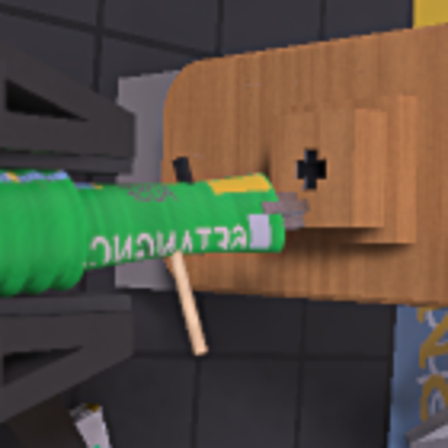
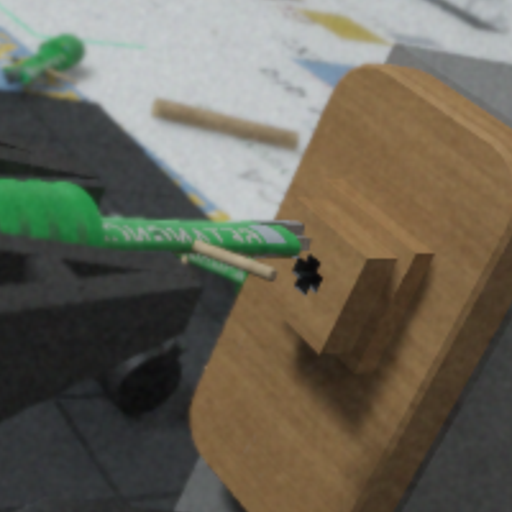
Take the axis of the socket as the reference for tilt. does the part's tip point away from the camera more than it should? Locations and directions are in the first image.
yes
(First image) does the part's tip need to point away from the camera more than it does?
no
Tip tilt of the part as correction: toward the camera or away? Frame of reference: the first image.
As correction, the tip should be tilted 3° toward the camera.
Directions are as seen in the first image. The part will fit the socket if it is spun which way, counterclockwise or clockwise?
clockwise
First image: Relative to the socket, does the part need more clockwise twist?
Yes.
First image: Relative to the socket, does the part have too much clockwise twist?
No.
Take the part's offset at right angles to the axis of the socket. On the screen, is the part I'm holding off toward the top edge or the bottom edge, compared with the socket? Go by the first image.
bottom
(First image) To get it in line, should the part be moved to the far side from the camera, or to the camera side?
To the far side from the camera, 9.0 mm.
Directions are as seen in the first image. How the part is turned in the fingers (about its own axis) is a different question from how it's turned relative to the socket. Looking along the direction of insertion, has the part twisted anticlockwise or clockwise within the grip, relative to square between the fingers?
anticlockwise
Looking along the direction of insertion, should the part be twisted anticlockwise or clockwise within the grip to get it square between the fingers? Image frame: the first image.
clockwise
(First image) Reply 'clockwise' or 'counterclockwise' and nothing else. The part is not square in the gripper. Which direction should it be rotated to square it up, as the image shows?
clockwise
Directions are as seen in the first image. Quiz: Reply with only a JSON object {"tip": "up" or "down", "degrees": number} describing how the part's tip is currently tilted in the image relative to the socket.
{"tip": "up", "degrees": 4}
